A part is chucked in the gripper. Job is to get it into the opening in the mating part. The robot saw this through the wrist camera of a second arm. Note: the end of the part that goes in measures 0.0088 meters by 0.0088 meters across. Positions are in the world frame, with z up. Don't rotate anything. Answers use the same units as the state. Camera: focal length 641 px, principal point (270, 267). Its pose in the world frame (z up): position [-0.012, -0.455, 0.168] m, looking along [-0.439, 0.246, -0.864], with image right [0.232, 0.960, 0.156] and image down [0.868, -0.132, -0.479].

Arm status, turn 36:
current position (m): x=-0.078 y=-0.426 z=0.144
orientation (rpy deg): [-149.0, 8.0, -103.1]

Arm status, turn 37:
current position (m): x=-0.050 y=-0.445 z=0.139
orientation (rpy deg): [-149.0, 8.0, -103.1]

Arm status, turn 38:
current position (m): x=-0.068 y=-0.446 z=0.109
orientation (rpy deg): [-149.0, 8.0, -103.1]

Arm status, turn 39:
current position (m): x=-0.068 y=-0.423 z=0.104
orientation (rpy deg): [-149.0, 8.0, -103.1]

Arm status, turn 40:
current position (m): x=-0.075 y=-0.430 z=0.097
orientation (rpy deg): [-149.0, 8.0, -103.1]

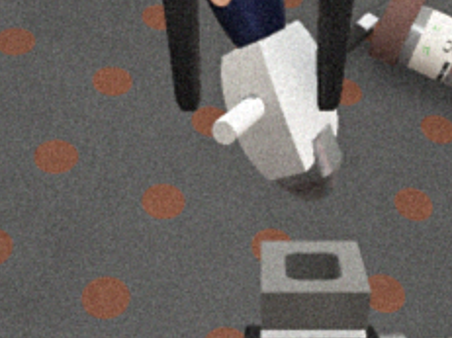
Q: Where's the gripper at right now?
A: x=-0.075 y=-0.430 z=0.097

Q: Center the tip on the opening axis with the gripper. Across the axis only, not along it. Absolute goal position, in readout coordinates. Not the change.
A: x=-0.079 y=-0.429 z=0.095
